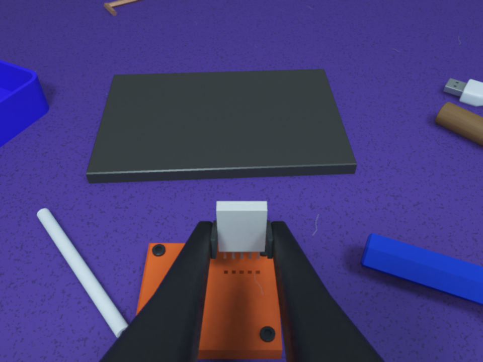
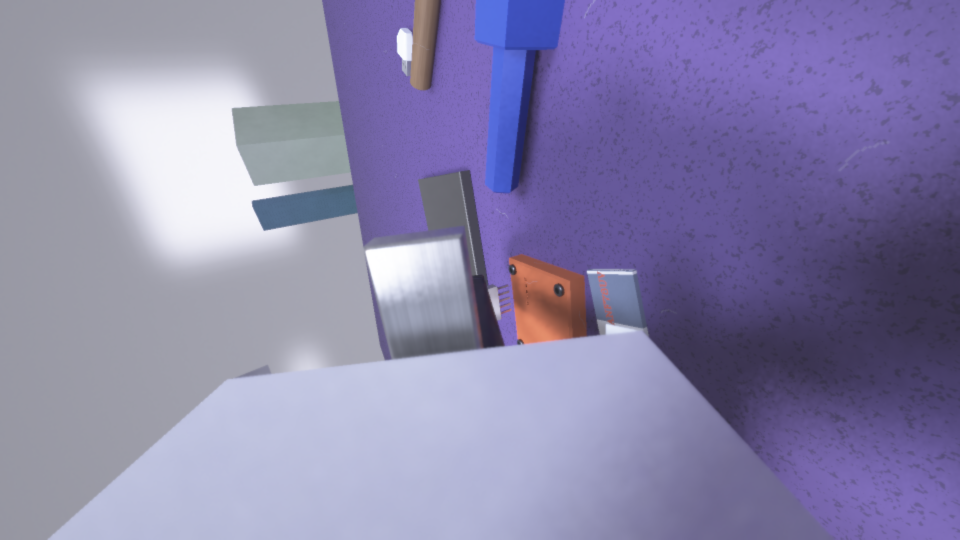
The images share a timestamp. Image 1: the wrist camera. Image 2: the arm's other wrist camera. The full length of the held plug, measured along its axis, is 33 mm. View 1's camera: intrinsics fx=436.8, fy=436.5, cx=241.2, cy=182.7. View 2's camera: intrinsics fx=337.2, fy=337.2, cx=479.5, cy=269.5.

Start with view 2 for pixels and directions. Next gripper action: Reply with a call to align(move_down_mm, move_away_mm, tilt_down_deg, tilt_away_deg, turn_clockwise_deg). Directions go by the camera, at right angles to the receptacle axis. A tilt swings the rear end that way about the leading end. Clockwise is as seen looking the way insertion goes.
align(0.0, 0.0, 0, 0, 0)
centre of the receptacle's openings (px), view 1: (241, 271)
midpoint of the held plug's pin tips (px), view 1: (241, 257)
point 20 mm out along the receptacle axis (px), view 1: (241, 244)
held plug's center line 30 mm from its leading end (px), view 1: (241, 211)
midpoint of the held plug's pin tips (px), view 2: (509, 297)
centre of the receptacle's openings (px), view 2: (526, 291)
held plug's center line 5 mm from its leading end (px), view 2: (501, 300)
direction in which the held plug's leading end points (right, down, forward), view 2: [0.88, -0.26, 0.39]
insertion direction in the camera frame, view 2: [0.89, -0.26, 0.39]
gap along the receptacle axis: 10.8 mm
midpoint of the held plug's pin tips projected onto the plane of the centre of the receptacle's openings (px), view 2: (526, 291)
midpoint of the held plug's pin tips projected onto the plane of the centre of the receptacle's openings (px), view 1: (241, 271)
